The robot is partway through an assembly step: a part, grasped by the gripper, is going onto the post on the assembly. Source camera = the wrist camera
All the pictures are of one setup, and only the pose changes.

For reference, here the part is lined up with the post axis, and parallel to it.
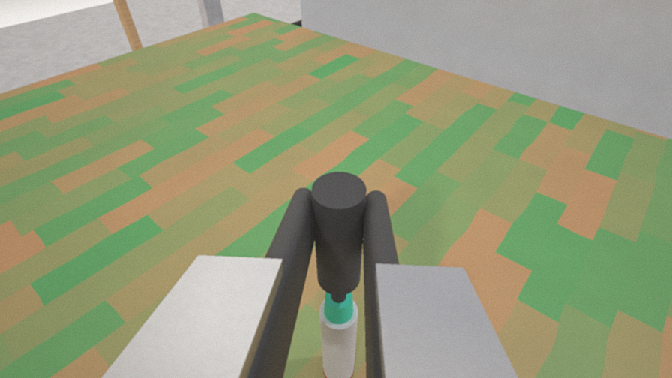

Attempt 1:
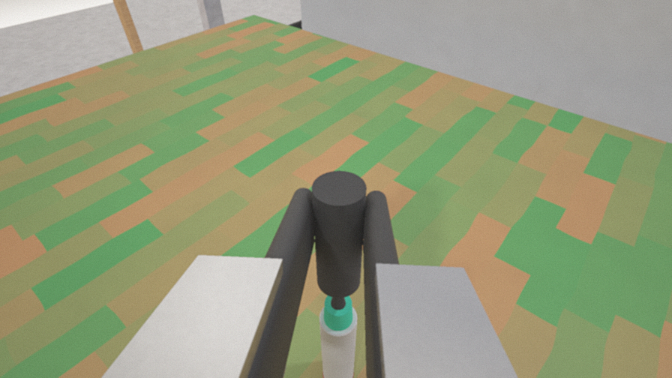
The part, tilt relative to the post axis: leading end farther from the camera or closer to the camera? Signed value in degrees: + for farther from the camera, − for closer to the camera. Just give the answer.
-3
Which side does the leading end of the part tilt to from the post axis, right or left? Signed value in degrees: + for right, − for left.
0
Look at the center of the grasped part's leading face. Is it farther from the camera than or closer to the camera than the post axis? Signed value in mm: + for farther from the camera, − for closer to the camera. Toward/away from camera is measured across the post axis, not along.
-0.1
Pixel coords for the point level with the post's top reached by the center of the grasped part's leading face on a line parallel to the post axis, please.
(338, 293)

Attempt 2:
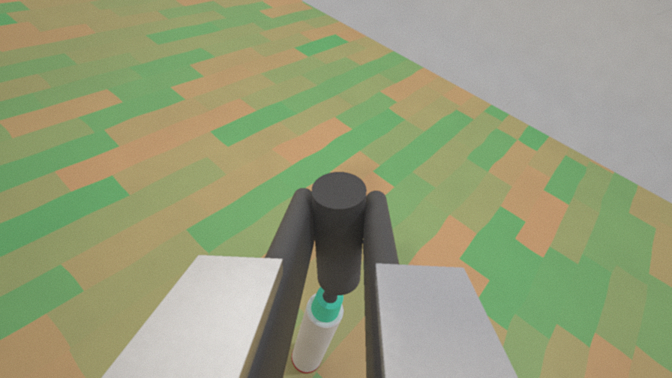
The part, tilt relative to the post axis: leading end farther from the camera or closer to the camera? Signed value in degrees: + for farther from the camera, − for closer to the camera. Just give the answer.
0
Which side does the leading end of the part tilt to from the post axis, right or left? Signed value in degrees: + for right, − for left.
12
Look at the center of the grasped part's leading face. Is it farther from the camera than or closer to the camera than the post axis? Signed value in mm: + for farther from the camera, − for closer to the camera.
0.0
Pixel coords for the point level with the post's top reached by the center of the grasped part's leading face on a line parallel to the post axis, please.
(334, 287)

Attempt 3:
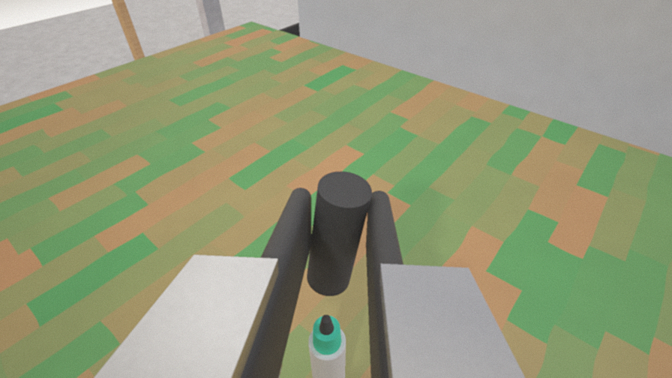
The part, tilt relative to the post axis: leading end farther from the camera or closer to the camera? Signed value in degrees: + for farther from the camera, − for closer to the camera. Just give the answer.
-1
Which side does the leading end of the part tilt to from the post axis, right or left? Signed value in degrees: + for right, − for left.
-7
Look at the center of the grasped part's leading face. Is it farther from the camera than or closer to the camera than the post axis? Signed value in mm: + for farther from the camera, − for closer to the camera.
6.6
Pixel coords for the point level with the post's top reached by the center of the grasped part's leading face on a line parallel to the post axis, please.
(329, 303)

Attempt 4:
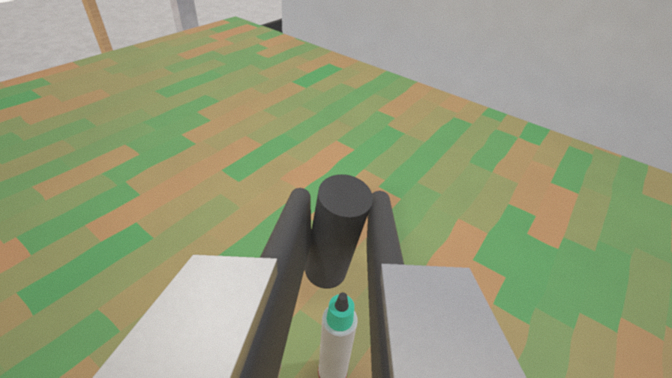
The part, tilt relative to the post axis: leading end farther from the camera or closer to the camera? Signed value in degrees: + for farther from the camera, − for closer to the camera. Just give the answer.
6
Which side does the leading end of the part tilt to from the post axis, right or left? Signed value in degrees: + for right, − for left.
-6
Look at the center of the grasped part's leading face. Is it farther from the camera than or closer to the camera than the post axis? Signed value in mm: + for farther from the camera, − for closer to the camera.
-1.6
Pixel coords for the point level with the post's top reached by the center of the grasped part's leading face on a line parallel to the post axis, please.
(323, 297)

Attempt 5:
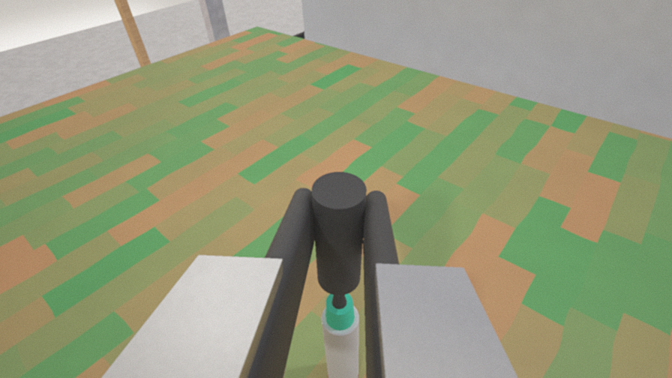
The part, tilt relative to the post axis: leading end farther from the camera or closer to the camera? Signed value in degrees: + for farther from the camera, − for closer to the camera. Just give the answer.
1
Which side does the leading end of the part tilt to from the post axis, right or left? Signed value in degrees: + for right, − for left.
-2
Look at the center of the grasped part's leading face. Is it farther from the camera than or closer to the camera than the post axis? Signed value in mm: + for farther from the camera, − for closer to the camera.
-0.1
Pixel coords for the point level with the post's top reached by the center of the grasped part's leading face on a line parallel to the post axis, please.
(339, 291)

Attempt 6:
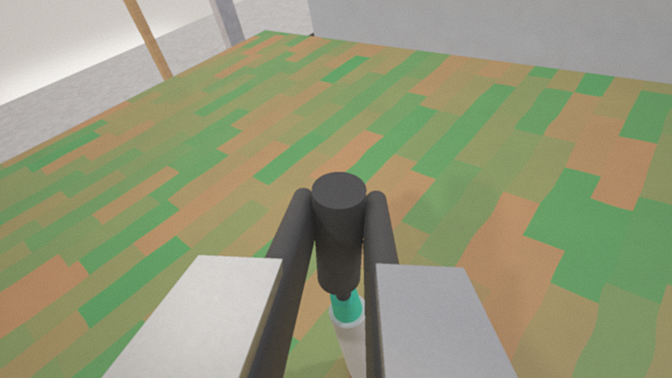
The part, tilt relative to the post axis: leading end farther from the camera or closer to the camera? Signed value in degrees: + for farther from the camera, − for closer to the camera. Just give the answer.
3
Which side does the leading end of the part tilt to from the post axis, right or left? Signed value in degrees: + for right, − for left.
-9
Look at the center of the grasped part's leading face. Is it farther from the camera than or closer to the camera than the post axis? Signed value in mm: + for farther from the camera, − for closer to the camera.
-0.1
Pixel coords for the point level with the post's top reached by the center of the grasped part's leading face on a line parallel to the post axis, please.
(340, 283)
